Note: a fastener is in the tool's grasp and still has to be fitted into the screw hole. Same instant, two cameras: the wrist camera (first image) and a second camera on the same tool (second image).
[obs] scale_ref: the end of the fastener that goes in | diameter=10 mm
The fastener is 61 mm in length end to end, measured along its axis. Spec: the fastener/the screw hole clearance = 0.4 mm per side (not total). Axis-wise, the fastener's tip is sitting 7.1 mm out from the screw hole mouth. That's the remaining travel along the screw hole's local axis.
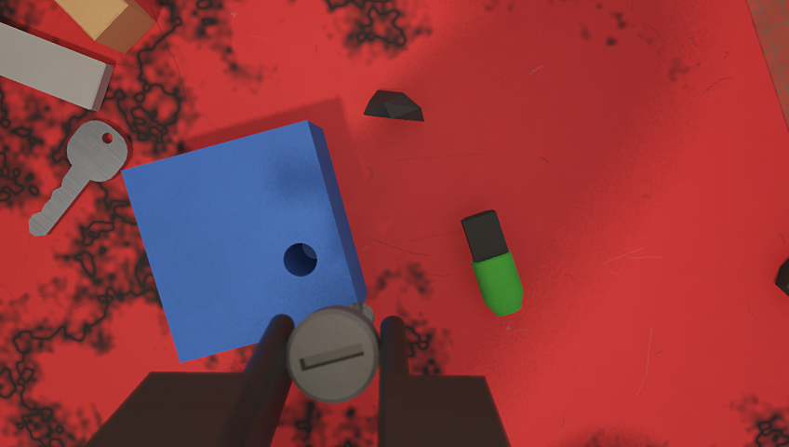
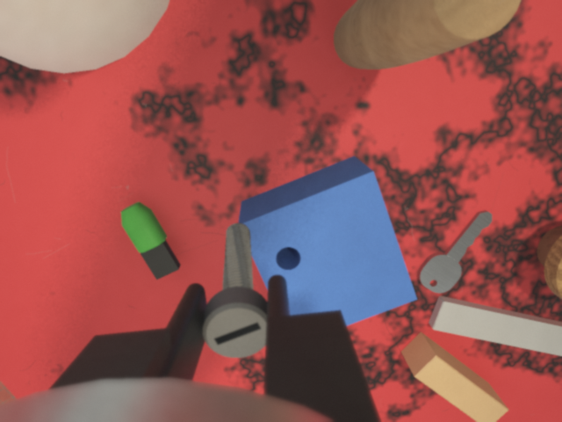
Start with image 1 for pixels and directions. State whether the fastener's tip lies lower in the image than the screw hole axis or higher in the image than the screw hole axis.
lower
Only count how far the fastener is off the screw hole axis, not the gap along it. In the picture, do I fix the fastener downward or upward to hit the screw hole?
Fix it upward in the picture.
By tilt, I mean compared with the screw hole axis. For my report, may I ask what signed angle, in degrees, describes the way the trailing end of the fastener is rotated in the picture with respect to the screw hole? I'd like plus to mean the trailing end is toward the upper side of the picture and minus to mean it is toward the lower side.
+7°
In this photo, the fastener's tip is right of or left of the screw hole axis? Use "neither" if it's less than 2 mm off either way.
right
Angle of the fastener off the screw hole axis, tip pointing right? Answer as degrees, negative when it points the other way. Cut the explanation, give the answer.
1
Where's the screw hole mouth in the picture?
(300, 259)
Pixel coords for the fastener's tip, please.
(358, 318)
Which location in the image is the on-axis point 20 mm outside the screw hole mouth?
(288, 270)
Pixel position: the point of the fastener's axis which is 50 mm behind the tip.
(338, 347)
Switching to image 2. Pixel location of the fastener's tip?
(238, 233)
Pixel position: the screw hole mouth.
(288, 258)
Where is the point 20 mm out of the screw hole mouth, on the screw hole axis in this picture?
(291, 279)
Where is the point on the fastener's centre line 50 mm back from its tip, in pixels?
(237, 309)
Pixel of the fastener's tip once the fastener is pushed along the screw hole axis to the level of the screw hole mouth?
(239, 227)
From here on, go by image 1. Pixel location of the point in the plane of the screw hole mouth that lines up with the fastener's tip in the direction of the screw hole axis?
(360, 312)
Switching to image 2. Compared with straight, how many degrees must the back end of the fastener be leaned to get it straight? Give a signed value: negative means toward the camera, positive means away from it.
-7°
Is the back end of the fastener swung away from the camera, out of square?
Yes
